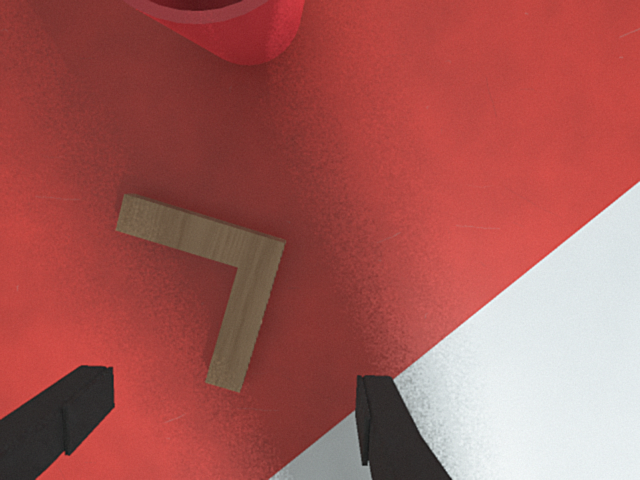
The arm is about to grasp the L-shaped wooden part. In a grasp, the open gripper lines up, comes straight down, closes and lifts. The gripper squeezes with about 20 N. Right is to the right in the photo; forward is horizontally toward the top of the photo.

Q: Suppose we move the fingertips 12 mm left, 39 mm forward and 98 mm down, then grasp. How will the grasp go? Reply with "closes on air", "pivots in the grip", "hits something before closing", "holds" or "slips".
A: hits something before closing

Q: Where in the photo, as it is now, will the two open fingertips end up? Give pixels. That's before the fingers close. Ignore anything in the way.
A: (181, 217) and (317, 222)

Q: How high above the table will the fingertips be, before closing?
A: 5 mm
